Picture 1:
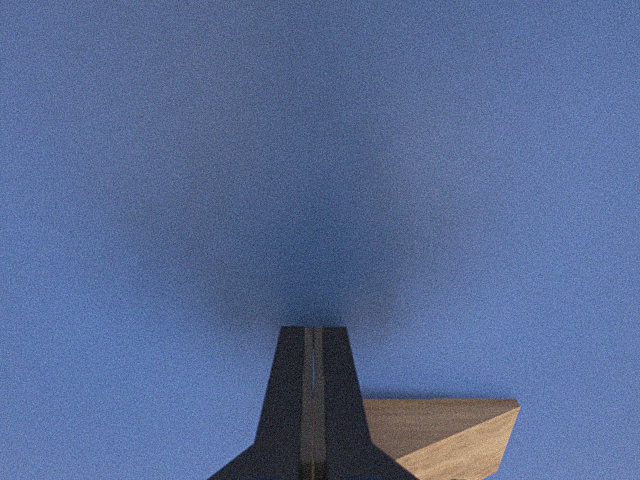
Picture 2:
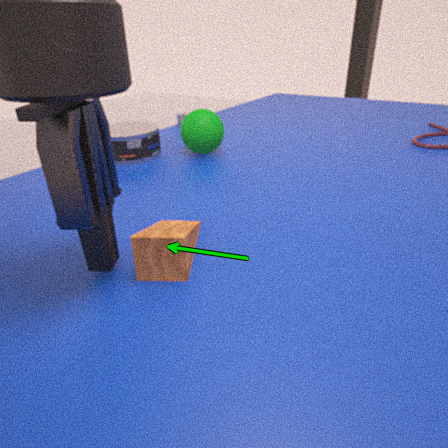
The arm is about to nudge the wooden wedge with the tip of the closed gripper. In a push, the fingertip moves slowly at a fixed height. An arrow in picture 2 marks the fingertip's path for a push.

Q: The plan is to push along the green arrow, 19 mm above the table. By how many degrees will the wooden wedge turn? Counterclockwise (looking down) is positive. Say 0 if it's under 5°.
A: -18
